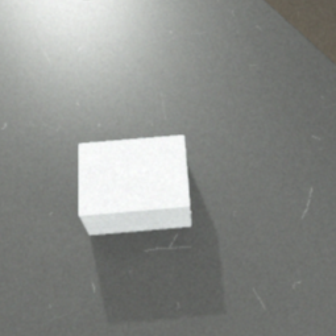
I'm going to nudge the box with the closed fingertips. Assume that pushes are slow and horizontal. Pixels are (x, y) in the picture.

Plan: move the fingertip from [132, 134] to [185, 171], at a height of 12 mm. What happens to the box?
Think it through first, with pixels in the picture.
In the picture, it goes mostly right.
The center of mass is at [136, 185]. Projected to the push's height, it's at [137, 190].
The push's line passes above the center of mass.
Pushing right, above the center of mass, turns it clockwise.
Answer: It slides, and turns clockwise by about 15° (seen from above).
